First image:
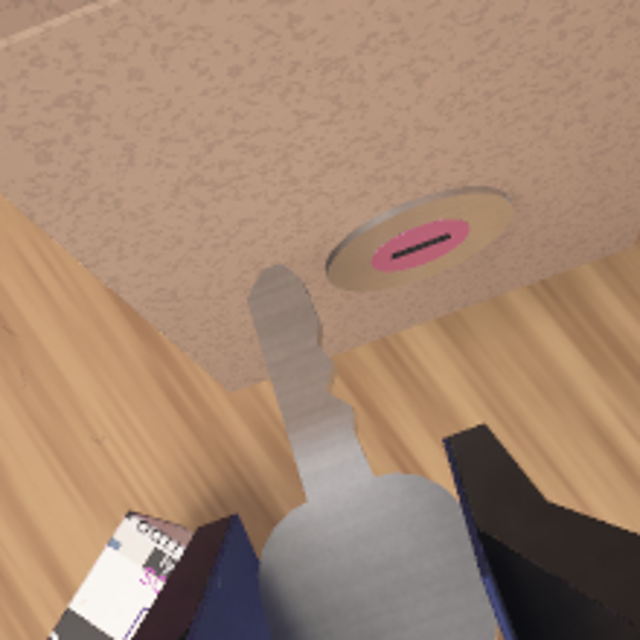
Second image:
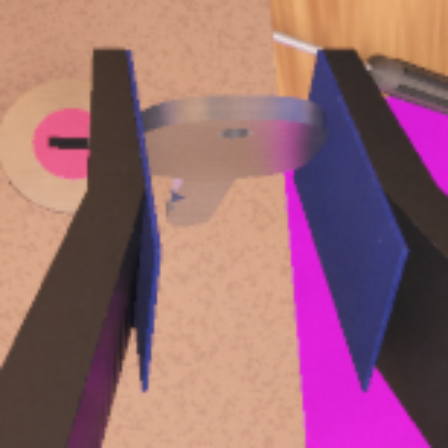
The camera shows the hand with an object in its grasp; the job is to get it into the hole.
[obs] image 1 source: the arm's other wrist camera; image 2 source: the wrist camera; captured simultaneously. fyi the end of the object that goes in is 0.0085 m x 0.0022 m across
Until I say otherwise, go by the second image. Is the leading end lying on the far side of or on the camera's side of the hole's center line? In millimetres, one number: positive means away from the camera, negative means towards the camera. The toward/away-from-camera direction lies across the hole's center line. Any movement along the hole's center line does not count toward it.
-11.4
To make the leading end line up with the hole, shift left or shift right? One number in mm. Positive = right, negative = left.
-21.4
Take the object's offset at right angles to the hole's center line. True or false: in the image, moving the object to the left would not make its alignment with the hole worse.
True
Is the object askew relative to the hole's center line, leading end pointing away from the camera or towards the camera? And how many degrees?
away, 8°
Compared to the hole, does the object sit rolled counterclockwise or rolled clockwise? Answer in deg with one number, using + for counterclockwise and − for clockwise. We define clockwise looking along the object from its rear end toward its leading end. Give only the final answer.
2
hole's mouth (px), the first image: (420, 246)
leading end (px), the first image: (274, 270)
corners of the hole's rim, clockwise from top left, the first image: (390, 254), (449, 232), (450, 238), (391, 260)
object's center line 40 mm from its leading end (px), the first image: (369, 570)
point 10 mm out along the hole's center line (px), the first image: (444, 311)
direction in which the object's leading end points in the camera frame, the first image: [-0.29, -0.90, 0.33]
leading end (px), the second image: (180, 220)
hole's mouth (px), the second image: (72, 143)
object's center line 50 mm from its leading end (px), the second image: (233, 122)
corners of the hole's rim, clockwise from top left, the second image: (48, 136), (96, 138), (96, 150), (48, 148)
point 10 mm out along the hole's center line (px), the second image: (74, 116)
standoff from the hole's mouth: 1.9 mm
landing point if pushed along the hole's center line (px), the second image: (179, 224)
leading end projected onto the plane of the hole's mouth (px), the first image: (269, 256)
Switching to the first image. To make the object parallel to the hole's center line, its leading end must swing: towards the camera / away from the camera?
towards
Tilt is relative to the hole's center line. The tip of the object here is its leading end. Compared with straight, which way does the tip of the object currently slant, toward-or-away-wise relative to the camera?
Away from the camera
